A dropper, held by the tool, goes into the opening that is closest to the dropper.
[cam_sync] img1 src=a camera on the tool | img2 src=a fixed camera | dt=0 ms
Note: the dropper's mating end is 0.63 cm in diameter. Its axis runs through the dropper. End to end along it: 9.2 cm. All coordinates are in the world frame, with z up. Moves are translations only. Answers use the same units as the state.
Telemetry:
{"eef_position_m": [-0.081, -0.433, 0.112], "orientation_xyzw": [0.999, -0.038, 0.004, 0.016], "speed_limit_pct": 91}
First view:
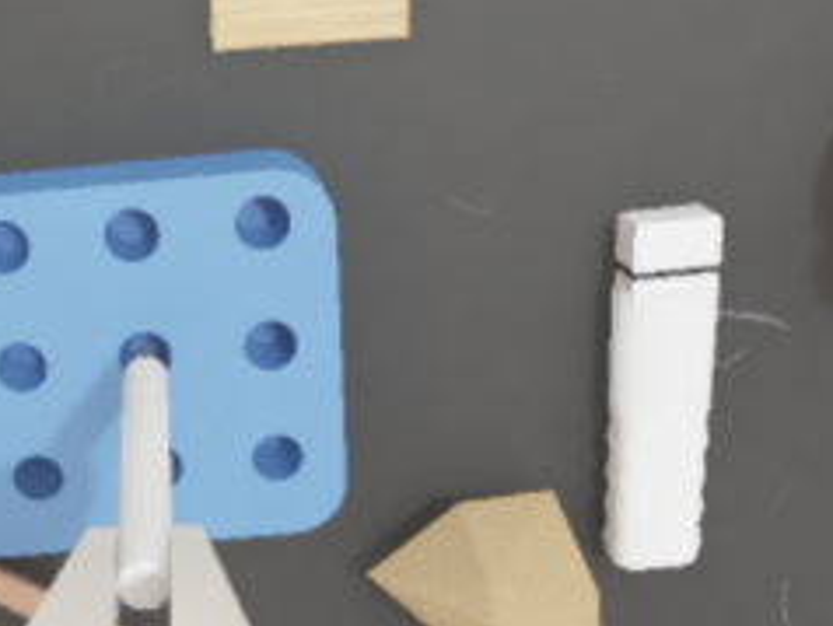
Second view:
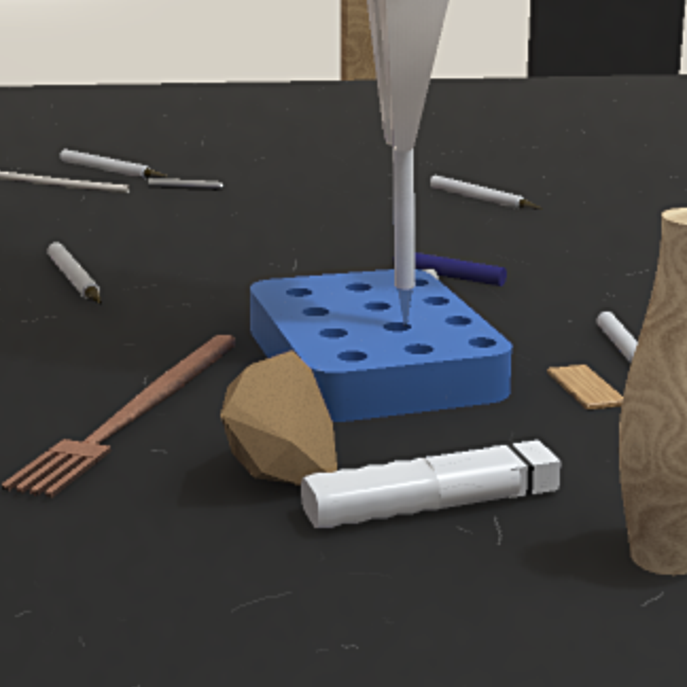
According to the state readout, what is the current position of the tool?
[-0.081, -0.433, 0.112]
